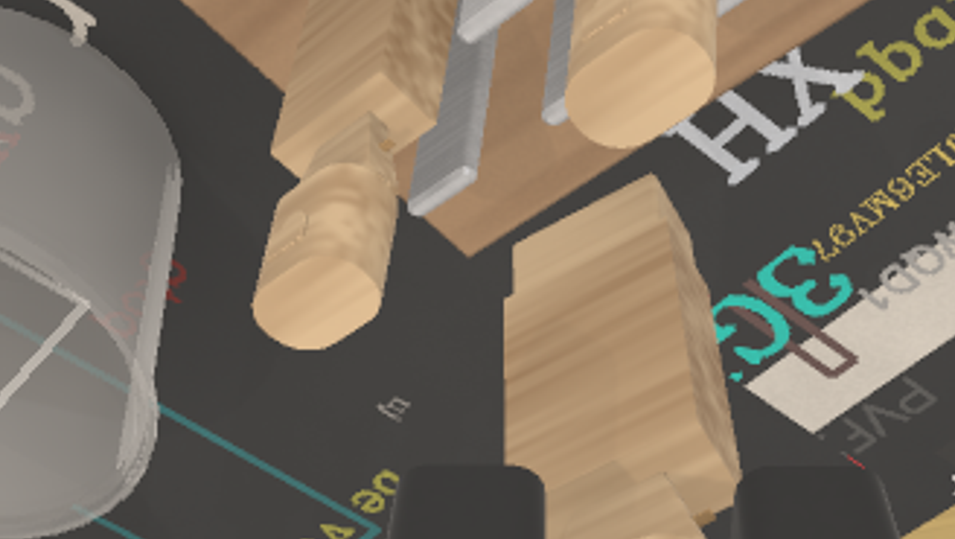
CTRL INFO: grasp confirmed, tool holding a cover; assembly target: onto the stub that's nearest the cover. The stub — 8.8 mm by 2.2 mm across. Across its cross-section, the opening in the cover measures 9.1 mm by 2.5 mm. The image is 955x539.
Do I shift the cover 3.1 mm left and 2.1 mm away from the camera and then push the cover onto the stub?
No. Tilt the cover's back end 4° left and 14° away from the camera, pivoting on its leading end. Turn it 11° counterclockwise, as seen from its back end. Then make that move, and slide it straight on.
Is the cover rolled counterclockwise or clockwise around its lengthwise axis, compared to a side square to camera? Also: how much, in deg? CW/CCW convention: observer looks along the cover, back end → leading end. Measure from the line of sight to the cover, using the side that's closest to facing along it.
24° counterclockwise
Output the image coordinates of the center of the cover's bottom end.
(601, 241)
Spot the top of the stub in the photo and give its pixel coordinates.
(579, 102)
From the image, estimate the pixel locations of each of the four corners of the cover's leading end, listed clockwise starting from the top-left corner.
(510, 244), (653, 170), (692, 238), (552, 309)
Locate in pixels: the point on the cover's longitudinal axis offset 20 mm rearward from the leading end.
(612, 361)
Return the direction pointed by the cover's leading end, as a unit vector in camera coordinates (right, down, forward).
[-0.03, -0.62, 0.78]
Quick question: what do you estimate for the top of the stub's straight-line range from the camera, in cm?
18.1 cm
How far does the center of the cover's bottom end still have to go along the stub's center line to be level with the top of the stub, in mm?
21.9 mm
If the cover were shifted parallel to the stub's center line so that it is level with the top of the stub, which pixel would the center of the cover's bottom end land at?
(613, 86)
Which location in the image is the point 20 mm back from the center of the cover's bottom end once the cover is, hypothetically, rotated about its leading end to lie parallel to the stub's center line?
(587, 407)
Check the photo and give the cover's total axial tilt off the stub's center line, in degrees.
14
